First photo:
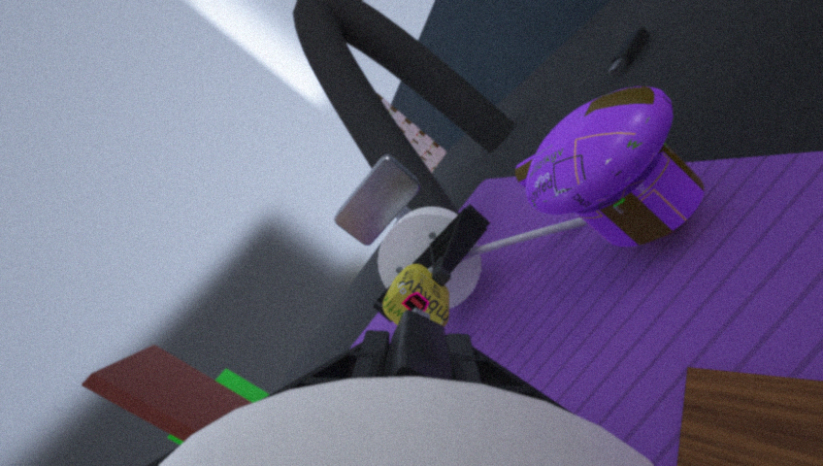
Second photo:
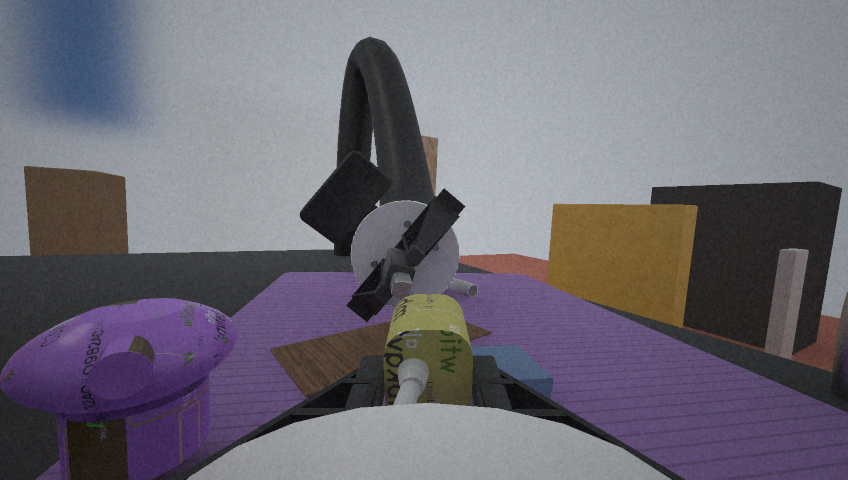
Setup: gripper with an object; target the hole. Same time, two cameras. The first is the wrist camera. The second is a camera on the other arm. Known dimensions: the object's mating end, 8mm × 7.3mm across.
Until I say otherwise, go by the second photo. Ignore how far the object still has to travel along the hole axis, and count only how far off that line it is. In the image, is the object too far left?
Yes

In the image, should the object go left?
No

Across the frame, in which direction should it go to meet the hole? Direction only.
right

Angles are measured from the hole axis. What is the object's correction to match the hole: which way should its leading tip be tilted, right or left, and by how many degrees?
Left, 9 degrees

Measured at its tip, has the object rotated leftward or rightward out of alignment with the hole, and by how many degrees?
Rightward, 9°
